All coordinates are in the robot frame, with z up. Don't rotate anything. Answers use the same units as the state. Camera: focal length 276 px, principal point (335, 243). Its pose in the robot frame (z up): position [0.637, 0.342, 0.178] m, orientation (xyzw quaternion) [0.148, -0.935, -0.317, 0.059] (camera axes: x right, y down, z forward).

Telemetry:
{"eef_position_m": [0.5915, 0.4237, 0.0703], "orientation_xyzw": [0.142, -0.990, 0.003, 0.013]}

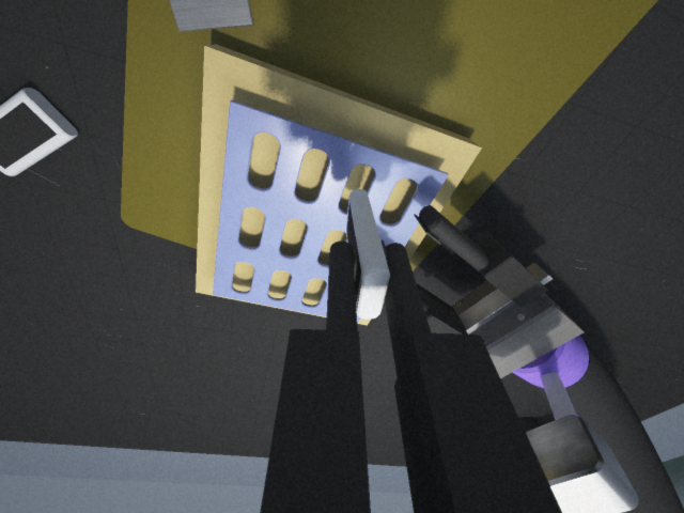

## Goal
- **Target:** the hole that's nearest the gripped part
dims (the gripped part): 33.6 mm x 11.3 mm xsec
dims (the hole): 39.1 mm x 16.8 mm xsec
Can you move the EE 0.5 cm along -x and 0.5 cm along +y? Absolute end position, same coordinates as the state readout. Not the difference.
[0.5865, 0.4287, 0.0703]
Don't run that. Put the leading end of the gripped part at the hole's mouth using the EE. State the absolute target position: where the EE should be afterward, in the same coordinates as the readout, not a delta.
[0.5908, 0.4206, 0.0467]
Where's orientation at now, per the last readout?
[0.142, -0.990, 0.003, 0.013]
